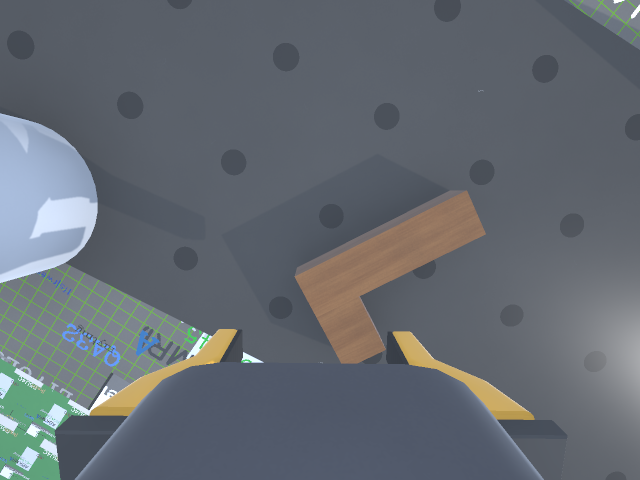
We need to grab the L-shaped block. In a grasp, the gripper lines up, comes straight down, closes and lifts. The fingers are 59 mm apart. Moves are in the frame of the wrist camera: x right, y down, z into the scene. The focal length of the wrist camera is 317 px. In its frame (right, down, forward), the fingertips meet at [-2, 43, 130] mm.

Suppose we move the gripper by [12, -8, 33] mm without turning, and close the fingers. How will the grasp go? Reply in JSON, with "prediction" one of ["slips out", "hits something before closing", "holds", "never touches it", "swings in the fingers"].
{"prediction": "holds"}

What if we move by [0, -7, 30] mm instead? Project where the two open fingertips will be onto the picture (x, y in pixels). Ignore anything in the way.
[257, 310] and [373, 311]

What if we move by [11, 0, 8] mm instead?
[272, 337] and [408, 339]

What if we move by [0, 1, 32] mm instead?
[258, 324] and [373, 325]

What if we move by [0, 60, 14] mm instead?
[250, 465] and [380, 466]

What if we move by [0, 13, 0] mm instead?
[242, 376] and [386, 378]

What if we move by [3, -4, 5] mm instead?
[251, 331] and [390, 333]
